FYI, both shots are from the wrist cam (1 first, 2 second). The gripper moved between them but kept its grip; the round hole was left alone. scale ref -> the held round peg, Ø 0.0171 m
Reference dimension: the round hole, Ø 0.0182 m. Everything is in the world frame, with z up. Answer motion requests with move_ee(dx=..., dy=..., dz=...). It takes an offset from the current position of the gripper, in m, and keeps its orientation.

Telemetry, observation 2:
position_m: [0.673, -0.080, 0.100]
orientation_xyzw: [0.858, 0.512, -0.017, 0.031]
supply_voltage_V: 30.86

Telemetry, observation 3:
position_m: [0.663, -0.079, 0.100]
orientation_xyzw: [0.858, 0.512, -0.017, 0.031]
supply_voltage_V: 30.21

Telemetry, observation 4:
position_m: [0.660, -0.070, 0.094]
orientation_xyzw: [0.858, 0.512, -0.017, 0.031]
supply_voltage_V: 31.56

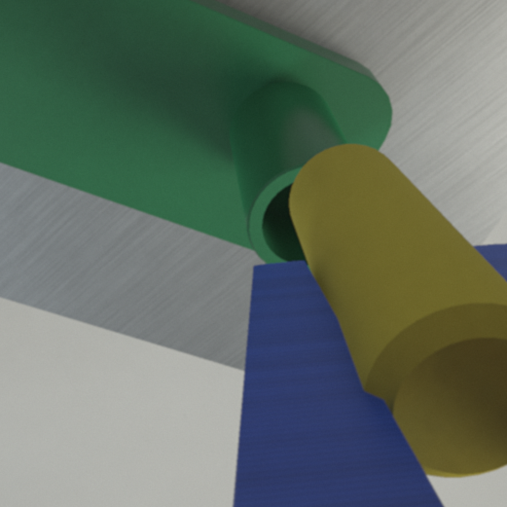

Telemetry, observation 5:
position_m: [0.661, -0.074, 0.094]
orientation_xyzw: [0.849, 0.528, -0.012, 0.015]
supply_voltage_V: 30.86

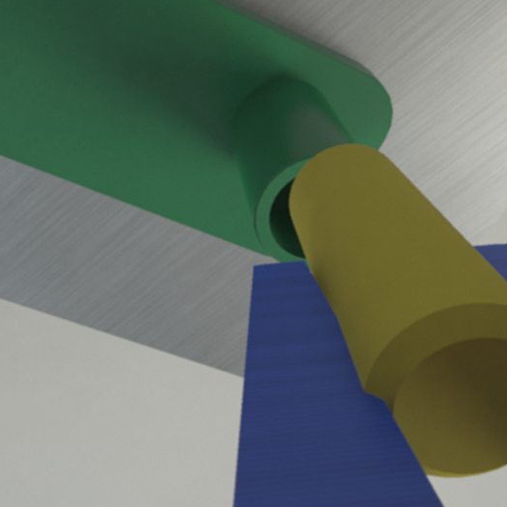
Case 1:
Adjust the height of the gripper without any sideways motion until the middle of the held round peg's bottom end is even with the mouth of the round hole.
move_ee(dx=0.000, dy=0.000, dz=-0.014)
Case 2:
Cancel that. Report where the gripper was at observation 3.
[0.663, -0.079, 0.100]
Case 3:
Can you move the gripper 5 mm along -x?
move_ee(dx=-0.005, dy=0.000, dz=0.000)
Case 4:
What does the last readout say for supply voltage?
30.86 V
